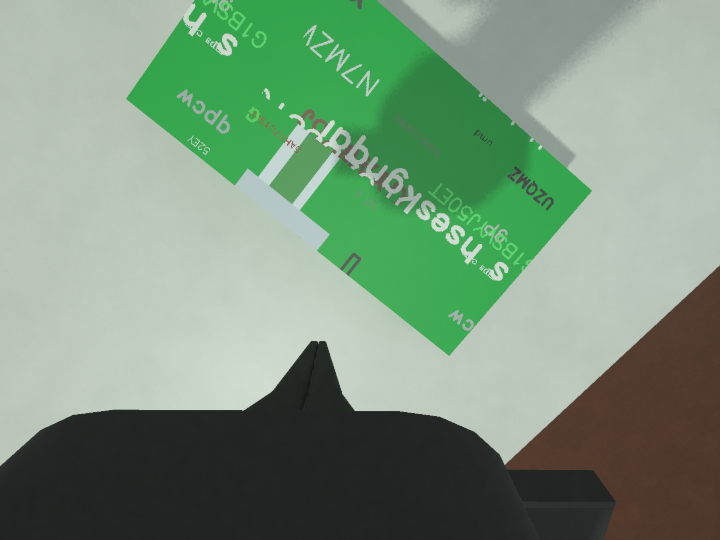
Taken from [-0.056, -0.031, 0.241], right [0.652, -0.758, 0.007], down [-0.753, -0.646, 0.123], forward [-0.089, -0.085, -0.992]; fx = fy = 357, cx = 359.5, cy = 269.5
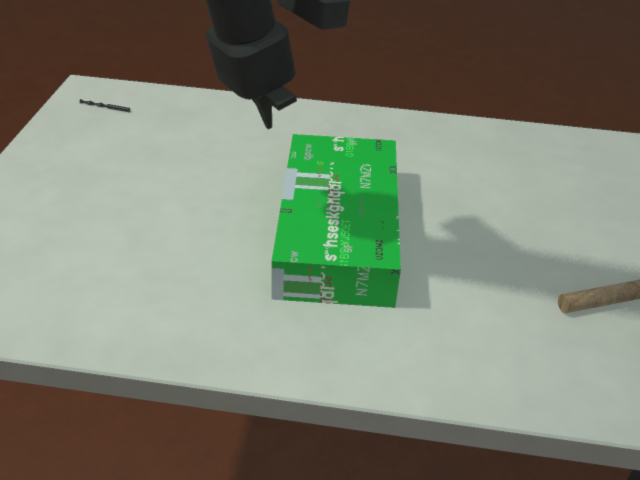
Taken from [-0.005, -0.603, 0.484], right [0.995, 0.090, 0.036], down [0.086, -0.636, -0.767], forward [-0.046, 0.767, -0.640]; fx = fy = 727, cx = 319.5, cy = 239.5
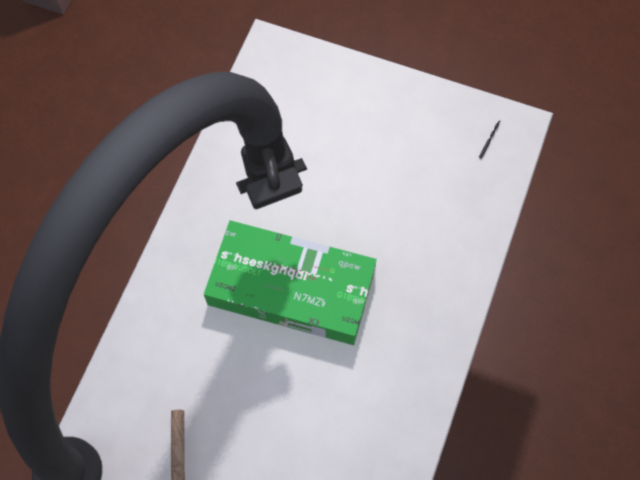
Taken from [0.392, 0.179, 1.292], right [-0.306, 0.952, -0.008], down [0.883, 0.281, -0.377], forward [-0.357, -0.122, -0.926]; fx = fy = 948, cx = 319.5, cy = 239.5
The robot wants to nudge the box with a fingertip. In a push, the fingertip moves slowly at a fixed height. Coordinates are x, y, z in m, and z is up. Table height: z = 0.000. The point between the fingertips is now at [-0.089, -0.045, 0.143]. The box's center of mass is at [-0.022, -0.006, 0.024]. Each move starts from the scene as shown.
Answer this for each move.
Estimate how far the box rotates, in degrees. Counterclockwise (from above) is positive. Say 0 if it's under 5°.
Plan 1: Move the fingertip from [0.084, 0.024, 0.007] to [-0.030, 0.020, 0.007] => 33
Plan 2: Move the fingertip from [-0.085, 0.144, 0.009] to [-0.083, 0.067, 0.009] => 11
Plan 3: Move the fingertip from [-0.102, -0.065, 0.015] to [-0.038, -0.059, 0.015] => 18
